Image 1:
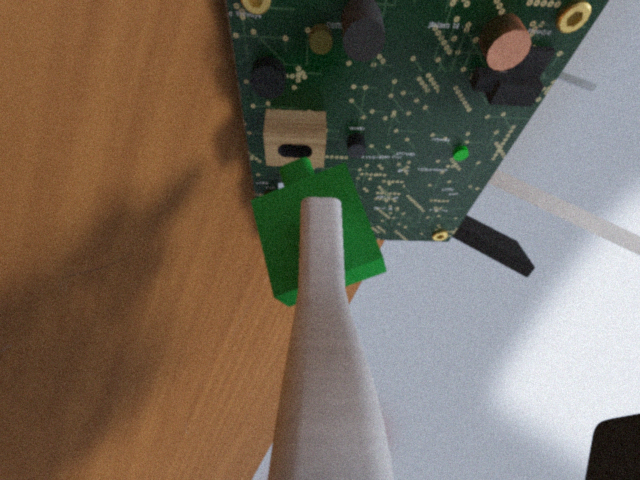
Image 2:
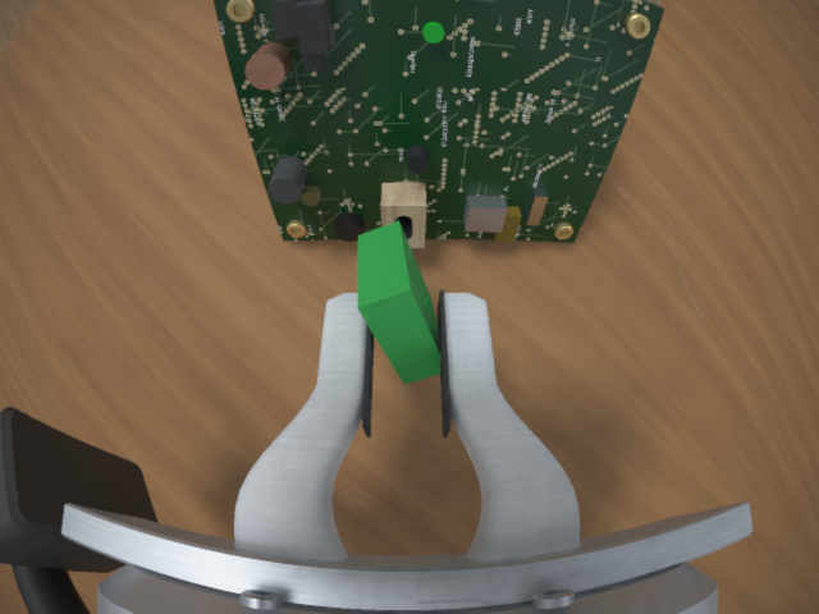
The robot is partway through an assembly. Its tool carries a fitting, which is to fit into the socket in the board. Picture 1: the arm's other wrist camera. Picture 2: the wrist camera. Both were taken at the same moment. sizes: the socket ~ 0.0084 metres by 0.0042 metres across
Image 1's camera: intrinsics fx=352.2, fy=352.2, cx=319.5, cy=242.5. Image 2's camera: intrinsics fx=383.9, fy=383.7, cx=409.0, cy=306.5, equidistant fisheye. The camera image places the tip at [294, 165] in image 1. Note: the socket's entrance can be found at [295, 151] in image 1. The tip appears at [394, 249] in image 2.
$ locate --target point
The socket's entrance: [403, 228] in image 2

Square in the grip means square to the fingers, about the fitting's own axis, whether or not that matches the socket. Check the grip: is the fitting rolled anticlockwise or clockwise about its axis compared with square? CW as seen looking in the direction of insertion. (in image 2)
Anticlockwise
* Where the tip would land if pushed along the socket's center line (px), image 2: [395, 228]

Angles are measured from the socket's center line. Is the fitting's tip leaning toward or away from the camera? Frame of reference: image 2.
It's leaning away from the camera.

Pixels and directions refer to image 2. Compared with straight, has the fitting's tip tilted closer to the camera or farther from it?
Farther from the camera.
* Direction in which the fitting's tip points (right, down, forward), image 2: [-0.10, -0.65, 0.75]

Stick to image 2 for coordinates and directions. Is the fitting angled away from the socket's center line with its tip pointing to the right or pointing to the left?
Left
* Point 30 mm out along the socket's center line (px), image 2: [403, 341]
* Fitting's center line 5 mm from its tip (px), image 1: [300, 182]

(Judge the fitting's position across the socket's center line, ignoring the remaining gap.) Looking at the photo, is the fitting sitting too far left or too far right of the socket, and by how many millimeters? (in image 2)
Too far left, 2.1 mm
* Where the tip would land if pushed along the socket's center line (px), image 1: [295, 144]

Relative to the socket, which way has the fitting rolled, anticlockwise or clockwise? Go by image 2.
Anticlockwise

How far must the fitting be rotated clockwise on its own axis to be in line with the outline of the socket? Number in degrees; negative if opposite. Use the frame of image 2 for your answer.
19
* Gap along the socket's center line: 6.7 mm
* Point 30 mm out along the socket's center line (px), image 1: [289, 259]

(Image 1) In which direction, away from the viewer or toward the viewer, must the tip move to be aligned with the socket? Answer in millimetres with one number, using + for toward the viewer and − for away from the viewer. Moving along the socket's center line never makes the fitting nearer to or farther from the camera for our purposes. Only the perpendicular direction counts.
-2.1

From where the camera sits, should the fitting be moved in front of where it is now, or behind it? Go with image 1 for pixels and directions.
behind

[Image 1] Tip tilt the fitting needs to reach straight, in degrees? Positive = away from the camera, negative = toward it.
+5°
